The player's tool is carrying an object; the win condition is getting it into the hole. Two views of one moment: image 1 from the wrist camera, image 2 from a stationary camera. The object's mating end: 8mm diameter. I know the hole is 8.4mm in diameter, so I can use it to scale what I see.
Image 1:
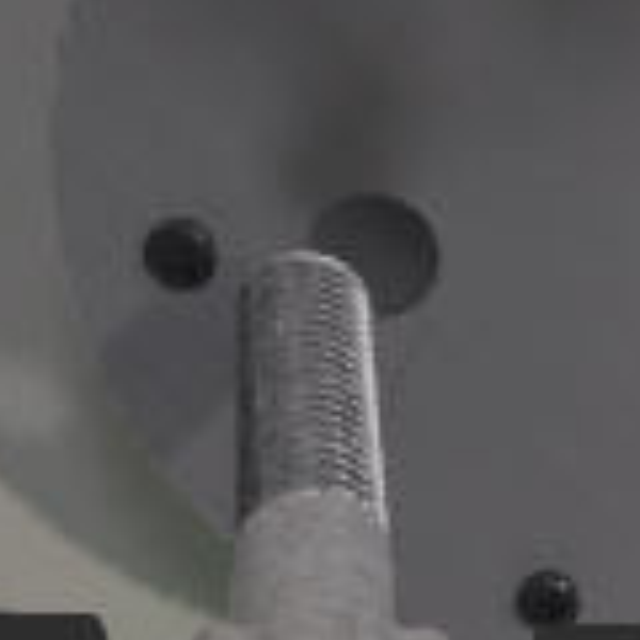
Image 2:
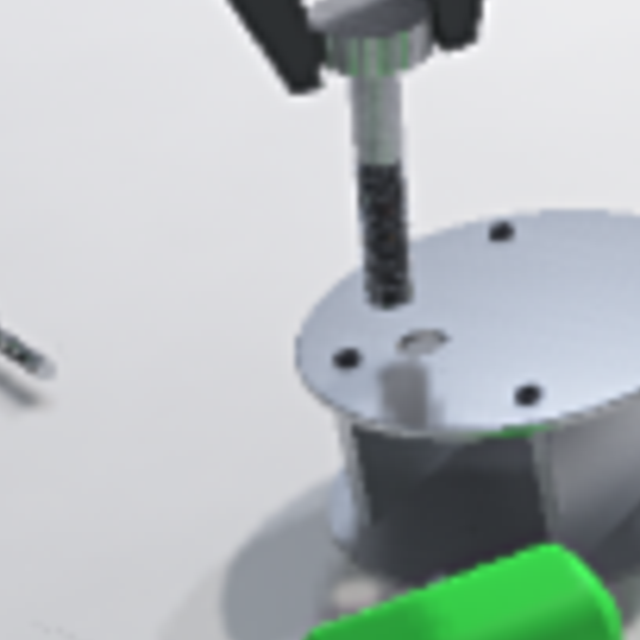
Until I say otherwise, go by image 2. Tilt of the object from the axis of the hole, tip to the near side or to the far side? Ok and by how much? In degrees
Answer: Far side, 1°
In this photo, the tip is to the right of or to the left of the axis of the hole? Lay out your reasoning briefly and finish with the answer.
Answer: Tip at (390, 298), hole at (421, 343)
Gap along the axis ≈ 8.6 mm
Pushed straight in, it lands at (399, 346)
Its miss has a component of 21.8 px left
Scale that way ≈ 6.41 px/mm
Offset = 21.8 / 6.41 = 3.4 mm
Answer: Left
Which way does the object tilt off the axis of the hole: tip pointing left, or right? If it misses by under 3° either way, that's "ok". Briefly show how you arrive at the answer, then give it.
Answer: Tip at (390, 298)
30 mm back along its center line: (377, 123)
If it were straight, that would be at (354, 123)
The difference has a component of 22.0 px right
At about 6.65 px/mm, that's 22.0 / 6.65 = 3.3 mm
Its rear end leans asin(3.3 / 30) = 6° that way, so its tip points left
Answer: Left
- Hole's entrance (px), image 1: (373, 256)
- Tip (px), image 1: (305, 308)
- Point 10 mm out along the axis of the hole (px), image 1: (361, 332)
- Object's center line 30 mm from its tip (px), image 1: (313, 616)
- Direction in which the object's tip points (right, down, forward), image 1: [-0.14, -0.65, 0.75]
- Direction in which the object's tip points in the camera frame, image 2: [0.00, 0.86, 0.51]
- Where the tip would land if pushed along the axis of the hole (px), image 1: (318, 244)
